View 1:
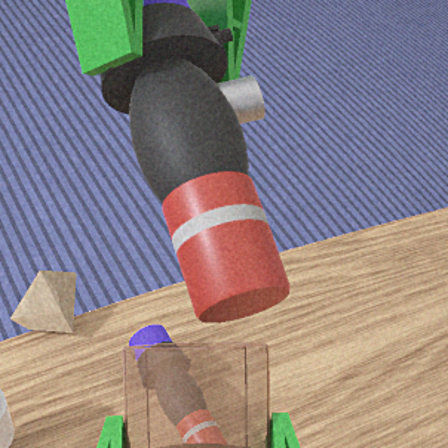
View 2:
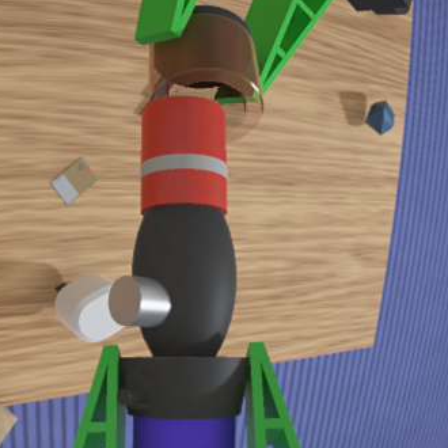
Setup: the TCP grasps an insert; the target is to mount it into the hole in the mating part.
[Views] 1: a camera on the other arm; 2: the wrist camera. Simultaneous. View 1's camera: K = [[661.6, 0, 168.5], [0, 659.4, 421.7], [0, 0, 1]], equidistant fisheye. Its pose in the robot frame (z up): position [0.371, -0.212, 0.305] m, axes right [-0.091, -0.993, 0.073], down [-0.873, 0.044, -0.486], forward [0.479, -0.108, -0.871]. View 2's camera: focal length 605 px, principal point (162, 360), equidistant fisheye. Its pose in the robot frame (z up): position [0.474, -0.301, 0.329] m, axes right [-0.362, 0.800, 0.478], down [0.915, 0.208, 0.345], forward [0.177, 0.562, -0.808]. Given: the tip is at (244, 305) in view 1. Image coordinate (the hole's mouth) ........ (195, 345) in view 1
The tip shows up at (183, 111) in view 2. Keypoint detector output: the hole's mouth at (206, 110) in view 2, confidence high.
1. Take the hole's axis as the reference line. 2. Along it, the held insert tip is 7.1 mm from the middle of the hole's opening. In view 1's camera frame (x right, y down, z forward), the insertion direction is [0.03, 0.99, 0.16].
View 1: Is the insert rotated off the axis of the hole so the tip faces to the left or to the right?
Right

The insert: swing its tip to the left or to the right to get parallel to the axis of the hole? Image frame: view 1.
Left

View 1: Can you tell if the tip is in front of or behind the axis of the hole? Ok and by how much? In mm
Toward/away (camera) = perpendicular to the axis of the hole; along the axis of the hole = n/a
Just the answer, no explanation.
0.4 mm in front

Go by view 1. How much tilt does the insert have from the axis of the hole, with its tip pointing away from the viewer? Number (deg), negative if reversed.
-15

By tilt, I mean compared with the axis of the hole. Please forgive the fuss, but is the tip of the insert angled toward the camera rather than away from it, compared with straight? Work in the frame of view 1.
Yes
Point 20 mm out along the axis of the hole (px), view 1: (192, 237)
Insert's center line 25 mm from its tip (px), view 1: (205, 188)
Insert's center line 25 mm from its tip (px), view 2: (184, 221)
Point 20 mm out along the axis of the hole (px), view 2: (210, 176)
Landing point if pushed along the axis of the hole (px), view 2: (182, 89)
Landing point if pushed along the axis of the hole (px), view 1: (245, 344)

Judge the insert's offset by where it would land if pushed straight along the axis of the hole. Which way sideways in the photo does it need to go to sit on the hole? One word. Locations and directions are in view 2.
right

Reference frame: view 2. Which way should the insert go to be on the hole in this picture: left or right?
right
